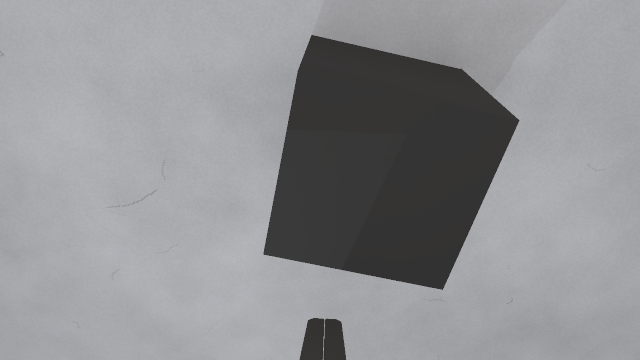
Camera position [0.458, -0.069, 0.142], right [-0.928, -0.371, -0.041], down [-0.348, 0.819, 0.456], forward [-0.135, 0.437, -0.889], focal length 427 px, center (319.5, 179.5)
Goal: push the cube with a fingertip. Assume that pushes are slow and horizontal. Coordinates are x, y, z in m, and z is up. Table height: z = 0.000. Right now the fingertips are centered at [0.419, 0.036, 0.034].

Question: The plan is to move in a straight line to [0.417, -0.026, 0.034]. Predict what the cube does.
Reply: It slides, and turns counterclockwise by about 25° (seen from above).
